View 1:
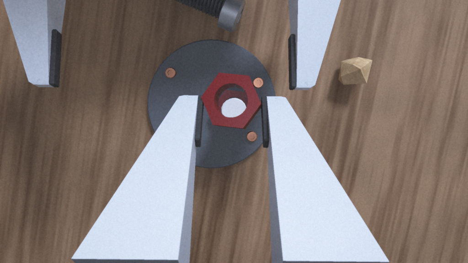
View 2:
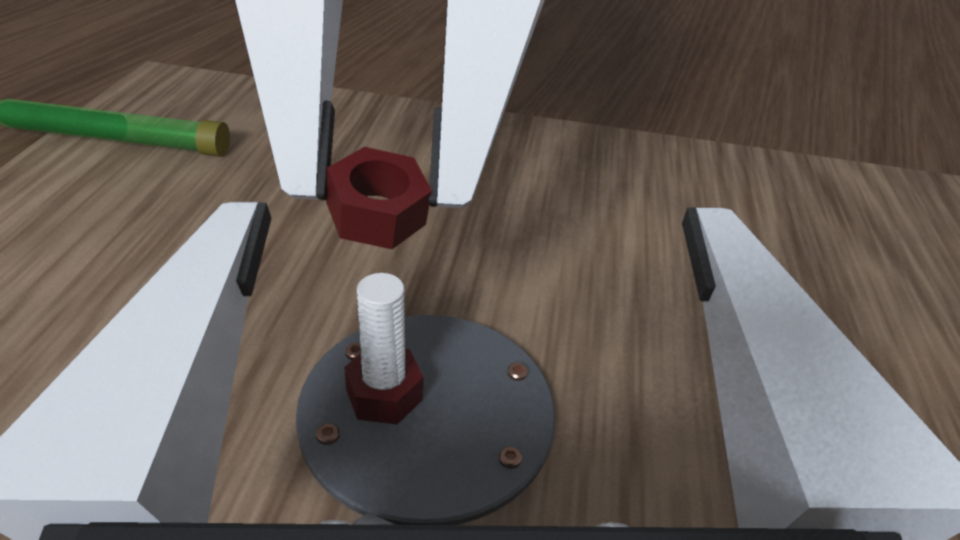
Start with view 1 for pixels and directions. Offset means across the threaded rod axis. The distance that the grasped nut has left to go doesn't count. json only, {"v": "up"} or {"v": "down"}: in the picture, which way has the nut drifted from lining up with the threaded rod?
{"v": "up"}
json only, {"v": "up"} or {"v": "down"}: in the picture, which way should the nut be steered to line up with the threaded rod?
{"v": "down"}
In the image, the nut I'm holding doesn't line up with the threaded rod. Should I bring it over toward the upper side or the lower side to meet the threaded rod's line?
lower
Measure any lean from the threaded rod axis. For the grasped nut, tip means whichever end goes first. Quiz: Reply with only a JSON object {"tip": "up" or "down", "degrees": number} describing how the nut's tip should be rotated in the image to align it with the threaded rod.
{"tip": "up", "degrees": 7}
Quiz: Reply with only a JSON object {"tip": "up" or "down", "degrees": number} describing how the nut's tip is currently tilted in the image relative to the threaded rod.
{"tip": "down", "degrees": 7}
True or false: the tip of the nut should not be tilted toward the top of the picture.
False
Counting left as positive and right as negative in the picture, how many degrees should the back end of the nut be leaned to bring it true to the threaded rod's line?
-7°
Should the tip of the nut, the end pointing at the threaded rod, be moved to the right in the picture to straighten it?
No
